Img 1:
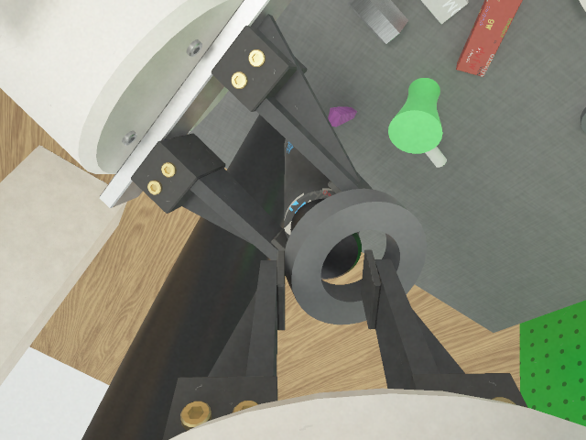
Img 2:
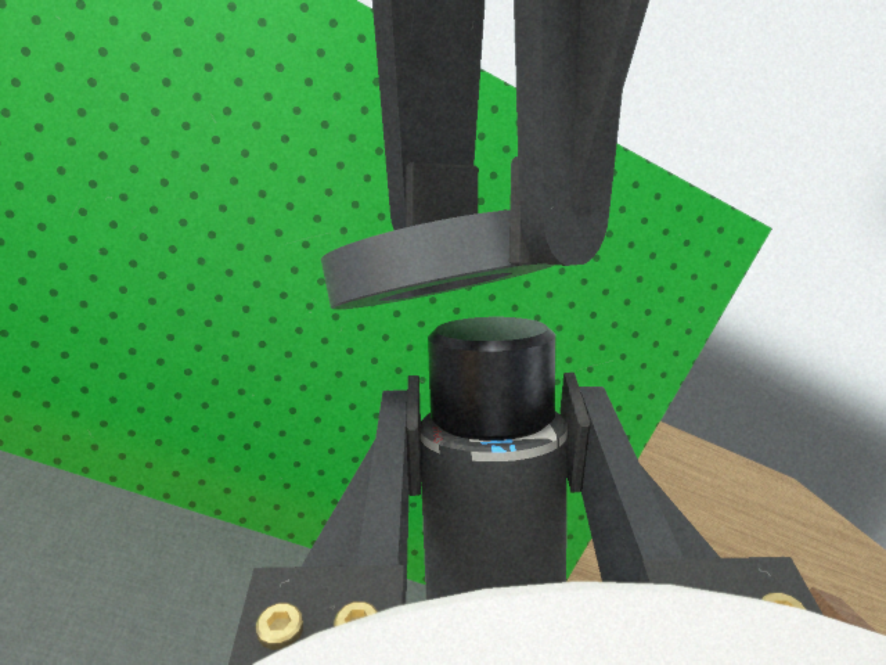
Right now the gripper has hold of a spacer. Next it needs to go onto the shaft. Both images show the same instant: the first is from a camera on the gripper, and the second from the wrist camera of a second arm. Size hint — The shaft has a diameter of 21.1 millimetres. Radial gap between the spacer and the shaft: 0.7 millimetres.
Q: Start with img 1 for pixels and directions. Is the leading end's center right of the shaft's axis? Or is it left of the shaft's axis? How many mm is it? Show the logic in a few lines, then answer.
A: Leading end at [349, 251], shaft at [326, 252]
Gap along the axis ≈ 6.9 mm
Pushed straight on, it lands at [346, 238]
Its miss has a component of 22.2 px right
Scale that way ≈ 3.43 px/mm
Offset = 22.2 / 3.43 = 6.5 mm
So: 6.5 mm right
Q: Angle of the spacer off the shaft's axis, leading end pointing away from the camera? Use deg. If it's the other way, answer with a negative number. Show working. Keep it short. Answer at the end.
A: Leading end at [349, 251]
10 mm back along its center line: [364, 271]
If it were straight, that would be at [354, 271]
The difference has a component of 2.1 px away from the camera
At about 3.19 px/mm, that's 2.1 / 3.19 = 0.7 mm
Its tail end leans asin(0.7 / 10) = 4° that way, so its leading end points towards the camera
So: -4
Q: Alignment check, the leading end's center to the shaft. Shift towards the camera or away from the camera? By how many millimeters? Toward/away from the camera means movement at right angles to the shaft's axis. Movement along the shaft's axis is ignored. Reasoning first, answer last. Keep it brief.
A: Img 1: leading end at [349, 251], shaft at [326, 252]
Img 2: leading end at [445, 287], shaft at [491, 328]
Let g be the gap along the axis, d the offset away from img 1's camera, and s the offset to the right in img 1
s ≈ 6.5 mm
In img 1 it looks 0.5 mm out along the axis: 0.54 g + 0.84 d - 0.04 s = 0.5
In img 2 it looks 6.9 mm out along the axis: 0.98 g + 0.18 d + 0.12 s = 6.9
Solving: g = 6.9 mm, d = -3.5 mm
So: 3.5 mm away
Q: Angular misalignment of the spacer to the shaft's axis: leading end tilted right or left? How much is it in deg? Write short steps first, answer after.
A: Leading end at [349, 251]
10 mm back along its center line: [364, 271]
If it were straight, that would be at [354, 271]
The difference has a component of 10.1 px right
At about 3.9 px/mm, that's 10.1 / 3.9 = 2.6 mm
Its tail end leans asin(2.6 / 10) = 15° that way, so its leading end points left
So: 15° left
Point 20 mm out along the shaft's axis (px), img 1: [332, 294]
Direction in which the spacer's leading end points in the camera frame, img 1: [-0.28, -0.46, 0.84]
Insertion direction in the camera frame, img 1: [-0.01, -0.47, 0.88]
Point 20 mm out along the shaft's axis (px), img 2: [488, 205]
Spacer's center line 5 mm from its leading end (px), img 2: [439, 257]
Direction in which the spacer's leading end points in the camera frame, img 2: [0.20, 0.98, 0.01]
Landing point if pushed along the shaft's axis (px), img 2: [446, 328]
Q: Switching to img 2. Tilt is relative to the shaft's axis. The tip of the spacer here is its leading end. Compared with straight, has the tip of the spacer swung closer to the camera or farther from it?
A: closer
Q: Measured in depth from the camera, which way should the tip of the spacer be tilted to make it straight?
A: Away from the camera
